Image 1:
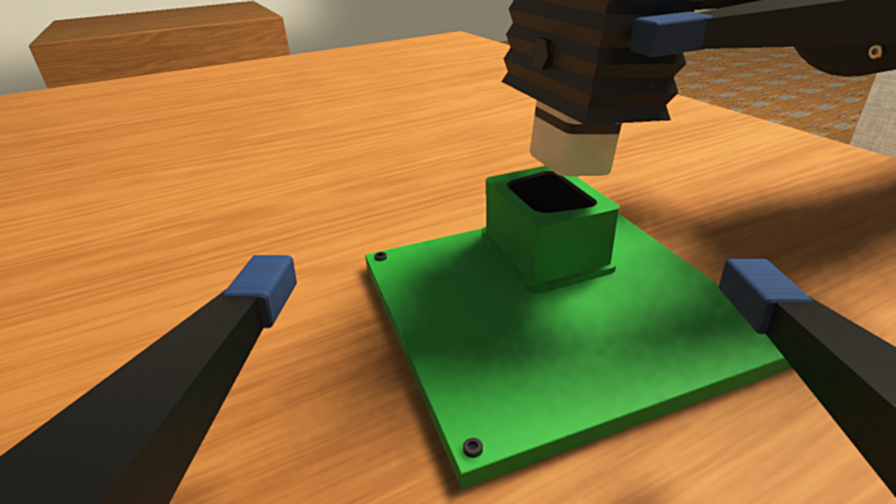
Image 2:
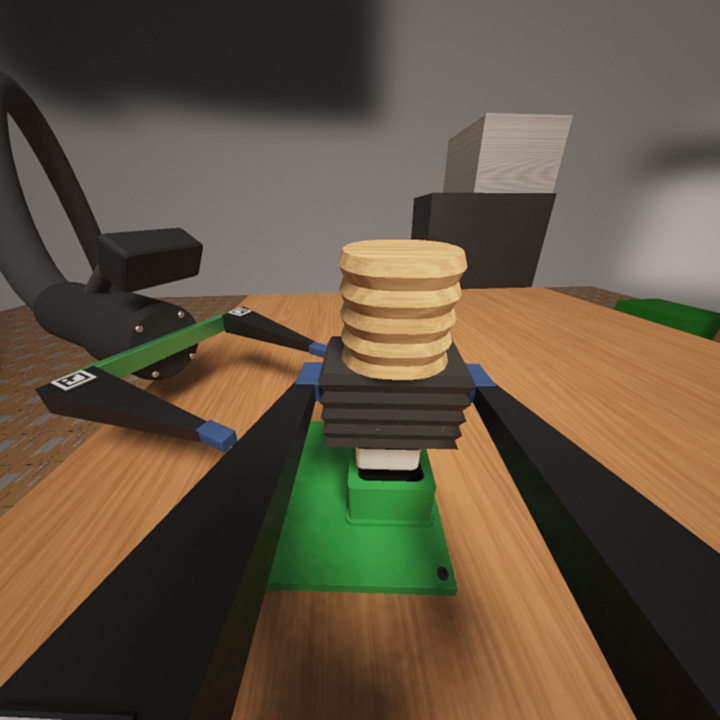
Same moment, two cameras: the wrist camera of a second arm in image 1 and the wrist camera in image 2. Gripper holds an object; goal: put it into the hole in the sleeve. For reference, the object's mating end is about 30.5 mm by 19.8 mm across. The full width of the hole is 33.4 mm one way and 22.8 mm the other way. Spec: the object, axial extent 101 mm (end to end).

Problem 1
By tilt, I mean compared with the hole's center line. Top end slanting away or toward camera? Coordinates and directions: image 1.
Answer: away
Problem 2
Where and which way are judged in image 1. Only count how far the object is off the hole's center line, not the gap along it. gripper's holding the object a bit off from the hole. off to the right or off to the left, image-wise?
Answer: to the right
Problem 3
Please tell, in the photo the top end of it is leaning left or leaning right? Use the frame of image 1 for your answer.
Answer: right
